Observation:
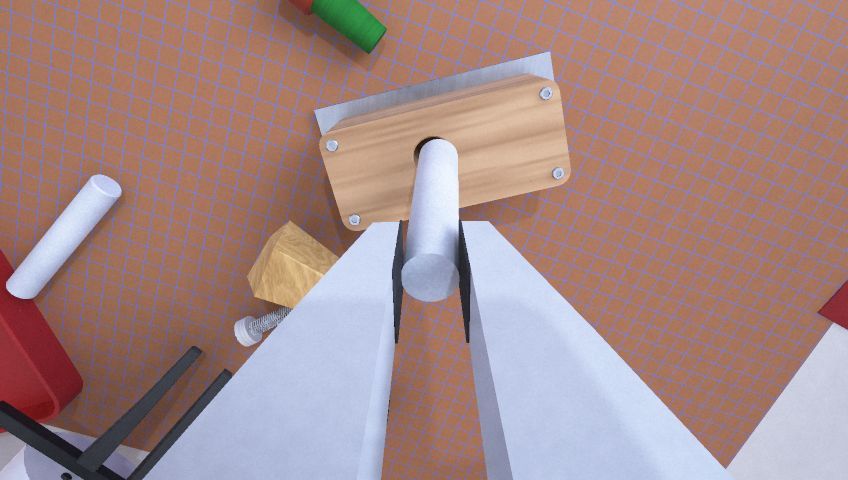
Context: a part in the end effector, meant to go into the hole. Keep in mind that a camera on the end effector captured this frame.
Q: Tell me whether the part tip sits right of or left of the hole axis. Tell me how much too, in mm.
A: Right, 2 mm
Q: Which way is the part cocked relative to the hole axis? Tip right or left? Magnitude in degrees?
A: Right, 3°
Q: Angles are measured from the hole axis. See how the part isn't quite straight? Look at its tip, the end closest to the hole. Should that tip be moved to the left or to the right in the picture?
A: Left
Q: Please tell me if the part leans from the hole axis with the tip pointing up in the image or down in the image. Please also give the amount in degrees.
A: Up, 10°
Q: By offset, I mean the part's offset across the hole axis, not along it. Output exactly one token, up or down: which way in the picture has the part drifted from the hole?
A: up
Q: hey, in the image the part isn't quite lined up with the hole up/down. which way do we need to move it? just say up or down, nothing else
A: down
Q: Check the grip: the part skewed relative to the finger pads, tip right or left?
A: Right
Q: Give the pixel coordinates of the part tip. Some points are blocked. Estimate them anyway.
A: [438, 156]
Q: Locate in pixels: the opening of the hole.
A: [433, 157]
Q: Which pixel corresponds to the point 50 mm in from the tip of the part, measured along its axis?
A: [434, 218]
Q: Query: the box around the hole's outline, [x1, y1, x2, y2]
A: [413, 137, 452, 176]
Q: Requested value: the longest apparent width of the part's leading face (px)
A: 35 px
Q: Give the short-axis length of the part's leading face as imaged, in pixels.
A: 32 px
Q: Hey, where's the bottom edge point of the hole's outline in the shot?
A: [433, 176]
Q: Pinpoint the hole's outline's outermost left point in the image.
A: [413, 157]
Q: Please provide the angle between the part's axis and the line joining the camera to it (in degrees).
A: 22°
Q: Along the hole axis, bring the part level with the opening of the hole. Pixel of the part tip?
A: [438, 150]
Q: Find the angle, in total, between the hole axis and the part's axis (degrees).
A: 11°
